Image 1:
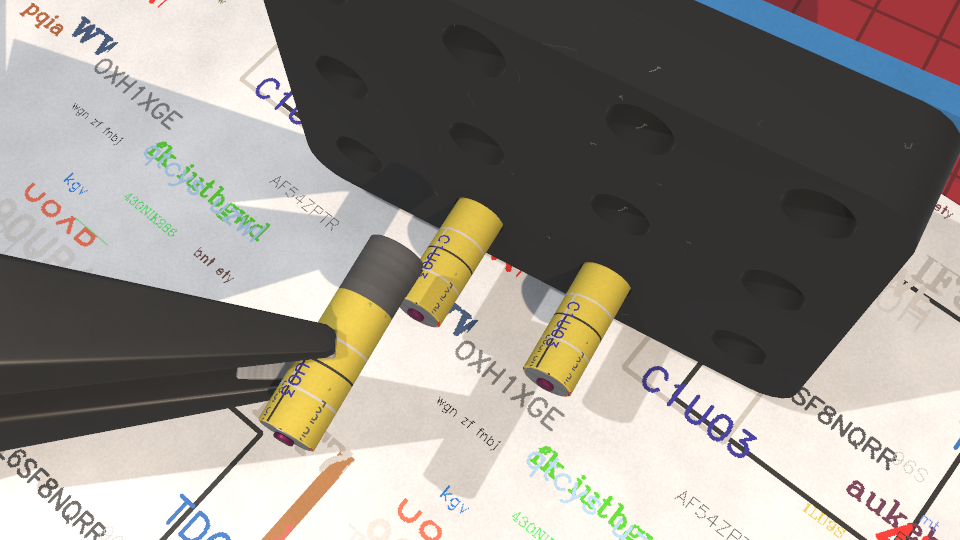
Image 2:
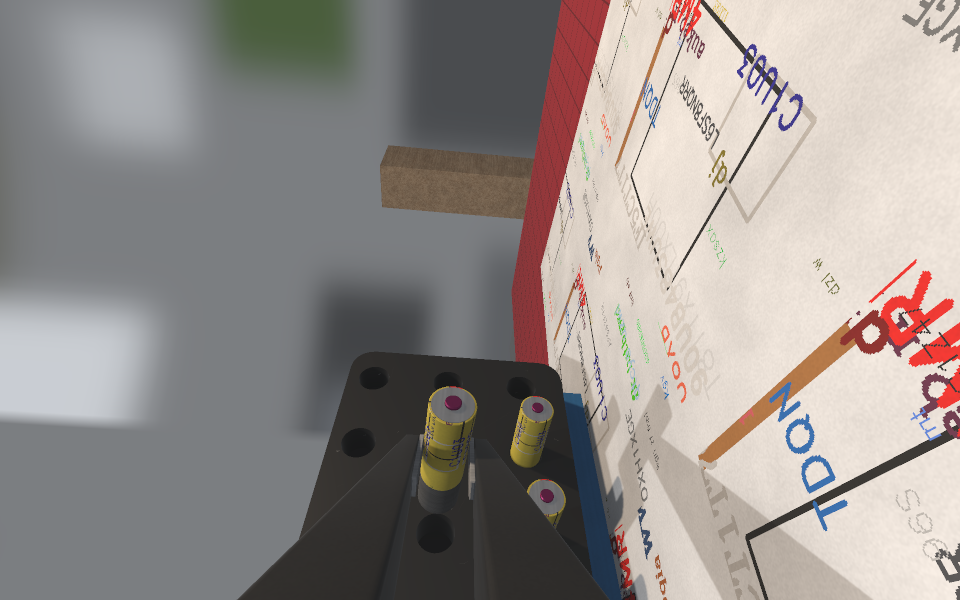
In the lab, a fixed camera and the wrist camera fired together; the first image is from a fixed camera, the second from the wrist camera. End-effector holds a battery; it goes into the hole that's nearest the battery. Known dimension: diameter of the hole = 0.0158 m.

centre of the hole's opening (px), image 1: [476, 144]
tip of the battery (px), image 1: [397, 250]
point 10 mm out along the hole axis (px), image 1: [456, 175]
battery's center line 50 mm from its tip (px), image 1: [285, 436]
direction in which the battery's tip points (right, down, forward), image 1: [0.48, -0.83, 0.30]
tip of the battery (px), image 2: [437, 494]
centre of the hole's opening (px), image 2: [435, 532]
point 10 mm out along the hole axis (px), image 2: [436, 521]
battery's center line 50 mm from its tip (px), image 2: [453, 404]
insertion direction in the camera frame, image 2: [-0.09, 0.77, 0.63]
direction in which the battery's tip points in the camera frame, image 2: [-0.14, 0.78, 0.61]
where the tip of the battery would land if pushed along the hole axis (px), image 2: [435, 537]
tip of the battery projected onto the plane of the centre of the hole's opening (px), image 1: [470, 140]
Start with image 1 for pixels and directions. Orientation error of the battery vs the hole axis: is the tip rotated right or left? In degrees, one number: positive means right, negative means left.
-2
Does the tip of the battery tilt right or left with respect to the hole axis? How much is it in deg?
left, 2 degrees
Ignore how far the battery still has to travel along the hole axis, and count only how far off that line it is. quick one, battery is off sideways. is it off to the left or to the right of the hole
to the left
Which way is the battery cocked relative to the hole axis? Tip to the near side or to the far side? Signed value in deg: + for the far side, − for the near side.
-3
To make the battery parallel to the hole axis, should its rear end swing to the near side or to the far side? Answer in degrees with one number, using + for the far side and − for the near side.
-3
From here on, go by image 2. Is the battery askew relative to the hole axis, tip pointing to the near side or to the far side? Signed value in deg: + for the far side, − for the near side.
-1
